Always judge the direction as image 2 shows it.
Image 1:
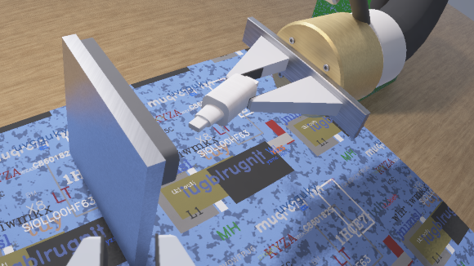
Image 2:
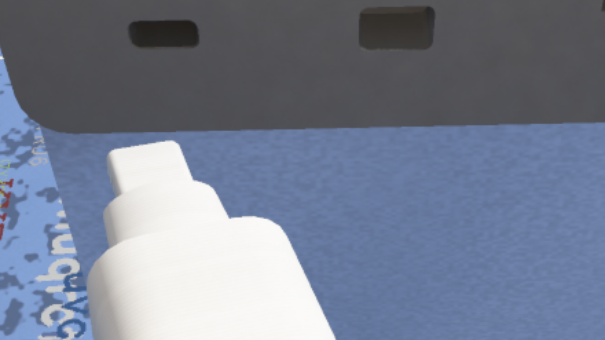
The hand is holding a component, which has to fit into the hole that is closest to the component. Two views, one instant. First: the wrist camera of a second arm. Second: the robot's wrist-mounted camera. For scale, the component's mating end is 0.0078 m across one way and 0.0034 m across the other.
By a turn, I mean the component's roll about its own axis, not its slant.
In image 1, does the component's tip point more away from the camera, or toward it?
Toward
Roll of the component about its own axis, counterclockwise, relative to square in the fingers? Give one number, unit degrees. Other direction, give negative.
-6
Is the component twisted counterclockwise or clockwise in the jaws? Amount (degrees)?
6° clockwise
